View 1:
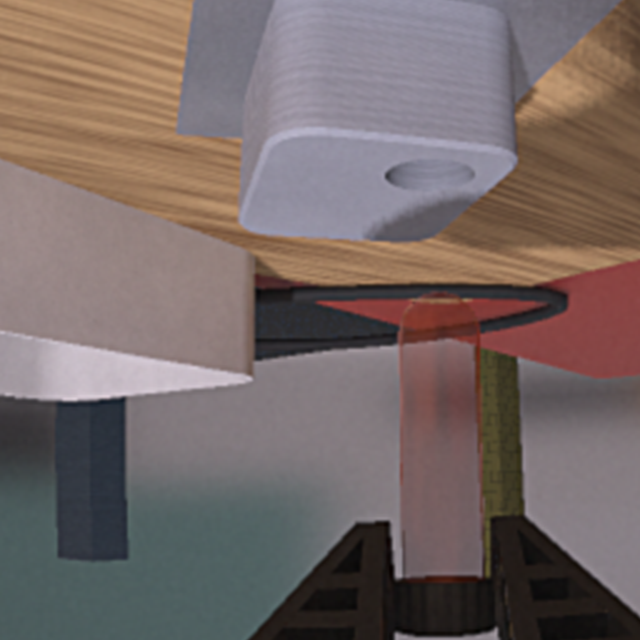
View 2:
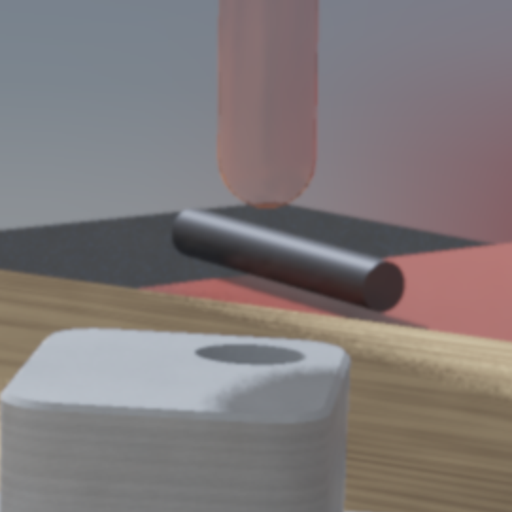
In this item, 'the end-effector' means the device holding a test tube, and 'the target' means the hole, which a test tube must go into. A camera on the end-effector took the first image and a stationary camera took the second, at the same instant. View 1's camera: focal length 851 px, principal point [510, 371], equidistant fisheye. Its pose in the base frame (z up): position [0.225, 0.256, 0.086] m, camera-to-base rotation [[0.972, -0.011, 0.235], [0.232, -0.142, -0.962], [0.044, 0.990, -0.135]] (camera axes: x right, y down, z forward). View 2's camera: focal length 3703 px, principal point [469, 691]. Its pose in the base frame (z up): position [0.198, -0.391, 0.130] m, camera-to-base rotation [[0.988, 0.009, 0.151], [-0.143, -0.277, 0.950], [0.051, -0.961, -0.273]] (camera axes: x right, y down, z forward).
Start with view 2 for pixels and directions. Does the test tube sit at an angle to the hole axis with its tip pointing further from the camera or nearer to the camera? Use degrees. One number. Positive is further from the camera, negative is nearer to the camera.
-1
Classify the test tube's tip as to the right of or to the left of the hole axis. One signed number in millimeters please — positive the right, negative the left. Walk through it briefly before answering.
Tip at [266, 206], hole at [250, 354]
Gap along the axis ≈ 21.0 mm
Pushed straight in, it lands at [260, 356]
Its miss has a component of 10.5 px to the right
Scale that way ≈ 7.18 px/mm
Offset = 10.5 / 7.18 = 1.5 mm
Answer: 1.5
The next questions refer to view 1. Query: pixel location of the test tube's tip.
[439, 294]
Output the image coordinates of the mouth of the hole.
[429, 175]
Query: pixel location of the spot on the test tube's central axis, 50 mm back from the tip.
[444, 591]
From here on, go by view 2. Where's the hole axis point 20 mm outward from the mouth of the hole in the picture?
[255, 211]
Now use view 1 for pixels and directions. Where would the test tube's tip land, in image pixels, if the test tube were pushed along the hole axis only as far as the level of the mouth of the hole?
[436, 179]
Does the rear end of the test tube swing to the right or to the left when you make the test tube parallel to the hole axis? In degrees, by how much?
Right, 1°
